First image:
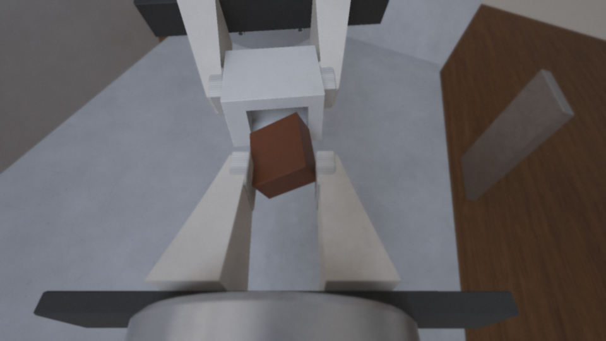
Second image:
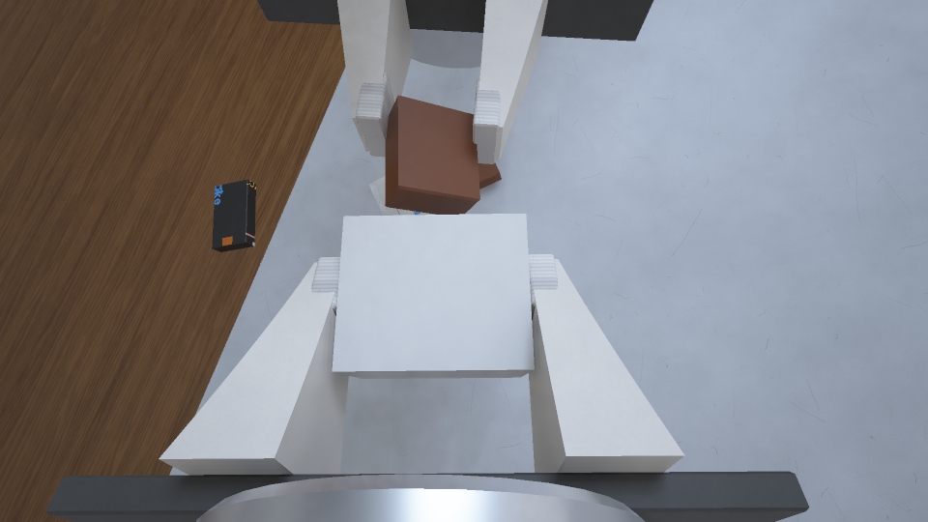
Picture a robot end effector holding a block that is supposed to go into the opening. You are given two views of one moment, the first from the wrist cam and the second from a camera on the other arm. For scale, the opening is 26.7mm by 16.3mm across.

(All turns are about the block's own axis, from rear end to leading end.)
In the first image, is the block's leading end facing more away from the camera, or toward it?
Away
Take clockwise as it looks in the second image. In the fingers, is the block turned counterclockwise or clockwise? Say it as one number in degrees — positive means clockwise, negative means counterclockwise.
26
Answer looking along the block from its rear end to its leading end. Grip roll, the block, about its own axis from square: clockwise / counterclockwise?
Counterclockwise
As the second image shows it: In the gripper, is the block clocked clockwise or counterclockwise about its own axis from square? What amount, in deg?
Clockwise, 26°
